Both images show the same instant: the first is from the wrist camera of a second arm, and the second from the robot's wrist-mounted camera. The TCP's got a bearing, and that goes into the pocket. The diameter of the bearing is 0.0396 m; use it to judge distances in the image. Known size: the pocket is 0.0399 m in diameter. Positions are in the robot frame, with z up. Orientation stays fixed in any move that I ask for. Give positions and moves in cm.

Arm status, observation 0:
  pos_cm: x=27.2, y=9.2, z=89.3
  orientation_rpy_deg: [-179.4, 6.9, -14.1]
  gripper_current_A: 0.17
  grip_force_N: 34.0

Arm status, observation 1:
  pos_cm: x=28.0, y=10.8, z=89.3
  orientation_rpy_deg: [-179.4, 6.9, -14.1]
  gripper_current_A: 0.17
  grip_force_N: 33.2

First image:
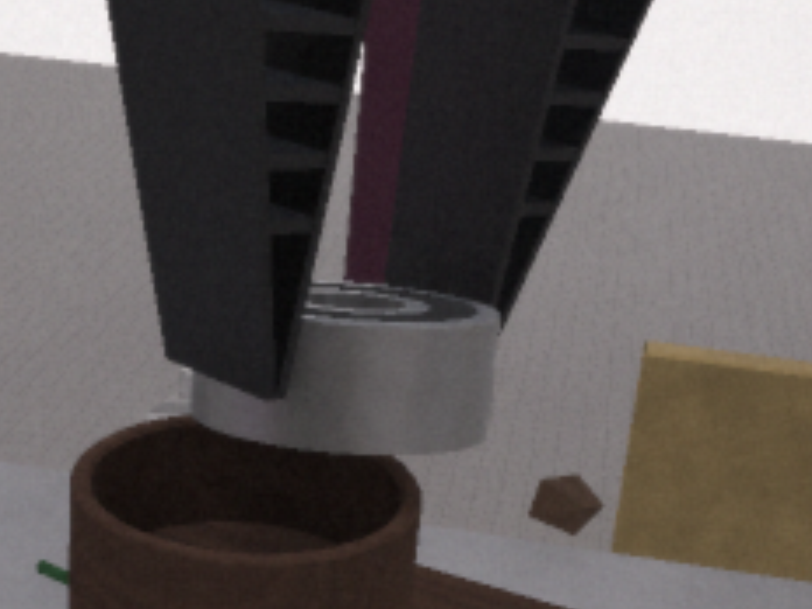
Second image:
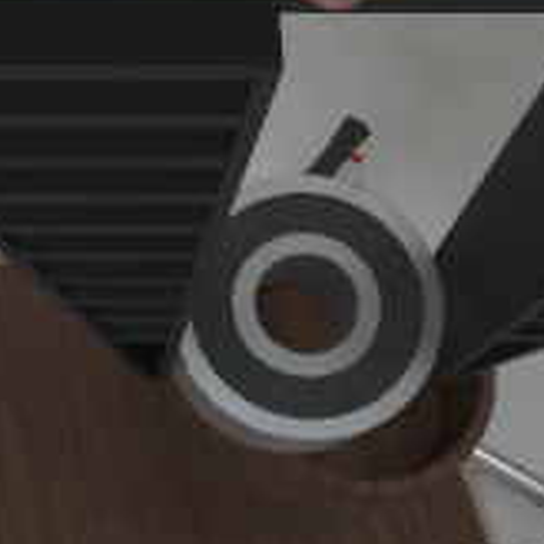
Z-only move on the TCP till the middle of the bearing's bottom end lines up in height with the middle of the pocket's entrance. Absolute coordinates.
x=28.0, y=10.8, z=88.8
